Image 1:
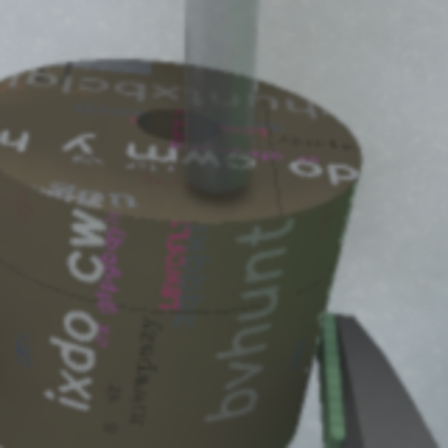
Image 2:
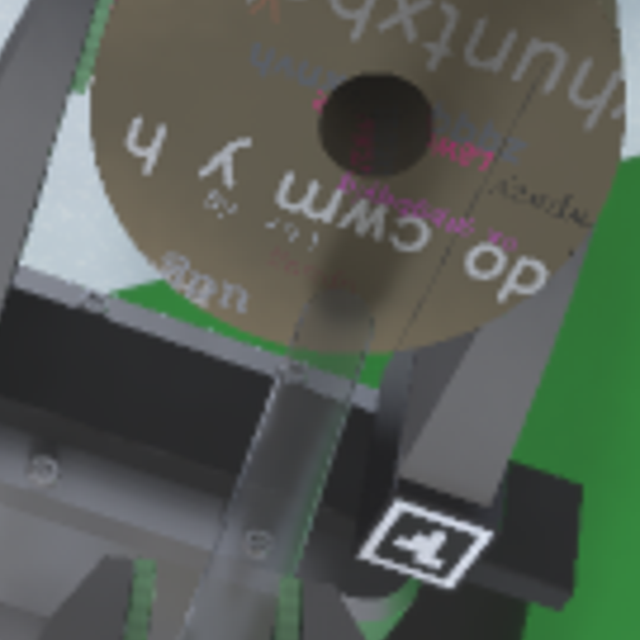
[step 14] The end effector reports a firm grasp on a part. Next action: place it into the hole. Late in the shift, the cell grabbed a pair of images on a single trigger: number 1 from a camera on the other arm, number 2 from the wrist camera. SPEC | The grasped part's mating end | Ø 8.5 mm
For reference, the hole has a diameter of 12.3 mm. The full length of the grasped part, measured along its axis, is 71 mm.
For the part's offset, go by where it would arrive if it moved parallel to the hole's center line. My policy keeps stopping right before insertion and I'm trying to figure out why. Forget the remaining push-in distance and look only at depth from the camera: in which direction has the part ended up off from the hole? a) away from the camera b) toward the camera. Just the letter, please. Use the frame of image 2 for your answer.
a
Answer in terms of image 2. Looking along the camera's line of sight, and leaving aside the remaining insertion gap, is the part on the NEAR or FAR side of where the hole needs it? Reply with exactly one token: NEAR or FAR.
FAR
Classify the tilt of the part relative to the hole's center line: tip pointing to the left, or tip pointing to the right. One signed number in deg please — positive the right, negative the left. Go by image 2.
8
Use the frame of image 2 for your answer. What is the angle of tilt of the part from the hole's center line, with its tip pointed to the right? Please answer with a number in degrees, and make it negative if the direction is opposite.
8
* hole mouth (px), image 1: (178, 125)
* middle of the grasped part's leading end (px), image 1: (217, 177)
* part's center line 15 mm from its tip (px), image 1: (220, 62)
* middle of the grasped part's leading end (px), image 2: (339, 318)
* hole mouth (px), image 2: (376, 126)
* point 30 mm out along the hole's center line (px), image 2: (359, 286)
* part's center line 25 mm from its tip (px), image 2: (291, 454)
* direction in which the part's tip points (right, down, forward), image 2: [0.27, -0.70, 0.66]
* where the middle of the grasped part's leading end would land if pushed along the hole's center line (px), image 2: (340, 305)
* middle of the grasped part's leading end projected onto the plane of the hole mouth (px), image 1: (214, 196)
